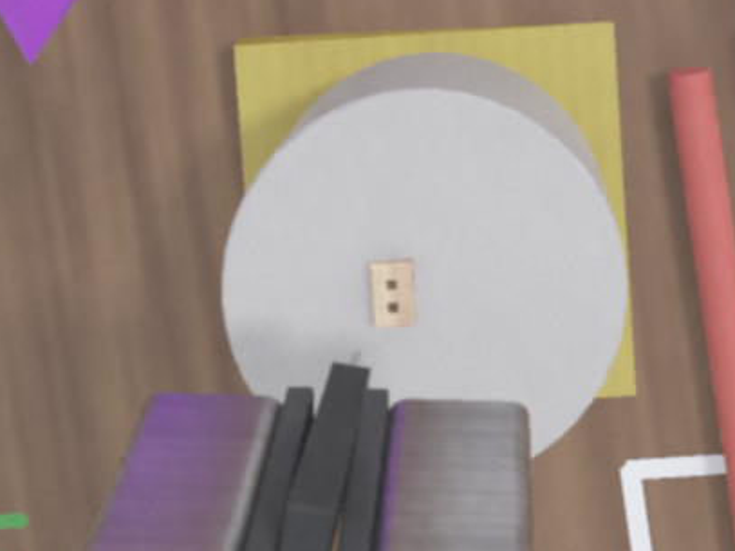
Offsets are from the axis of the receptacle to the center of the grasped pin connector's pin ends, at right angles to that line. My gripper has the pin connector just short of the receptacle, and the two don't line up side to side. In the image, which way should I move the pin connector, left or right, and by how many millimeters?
Right, 1.8 mm
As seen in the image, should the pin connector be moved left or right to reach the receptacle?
Right
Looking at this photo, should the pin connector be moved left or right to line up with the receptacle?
It should be moved right.
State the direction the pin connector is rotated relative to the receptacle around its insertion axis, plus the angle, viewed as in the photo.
clockwise, 13°
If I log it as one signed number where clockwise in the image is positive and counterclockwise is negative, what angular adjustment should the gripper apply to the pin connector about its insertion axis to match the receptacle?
-13°
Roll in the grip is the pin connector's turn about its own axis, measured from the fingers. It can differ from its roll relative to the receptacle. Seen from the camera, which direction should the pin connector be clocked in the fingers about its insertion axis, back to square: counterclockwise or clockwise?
counterclockwise
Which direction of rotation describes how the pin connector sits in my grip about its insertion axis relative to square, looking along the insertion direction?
Clockwise
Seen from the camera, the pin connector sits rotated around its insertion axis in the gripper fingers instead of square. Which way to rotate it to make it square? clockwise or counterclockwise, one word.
counterclockwise
